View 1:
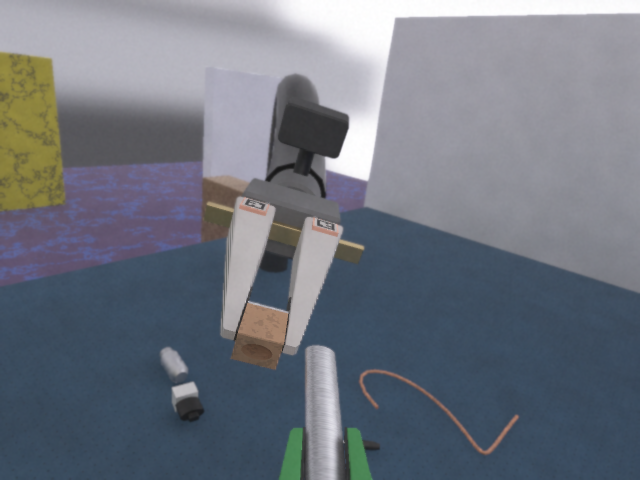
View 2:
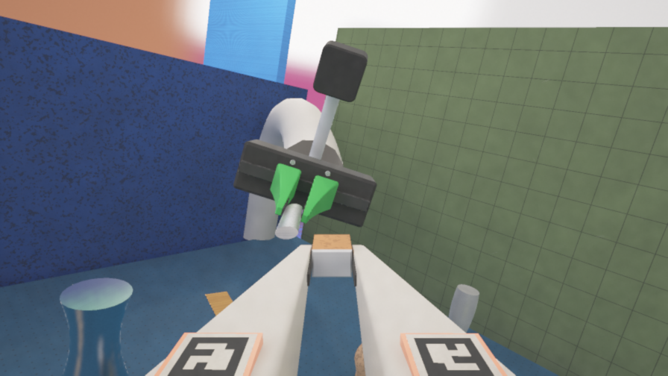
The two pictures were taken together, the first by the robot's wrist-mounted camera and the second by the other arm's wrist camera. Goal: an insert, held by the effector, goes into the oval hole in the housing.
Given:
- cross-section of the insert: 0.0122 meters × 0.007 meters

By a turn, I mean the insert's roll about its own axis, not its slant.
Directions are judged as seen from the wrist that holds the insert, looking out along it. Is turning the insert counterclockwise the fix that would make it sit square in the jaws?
Yes
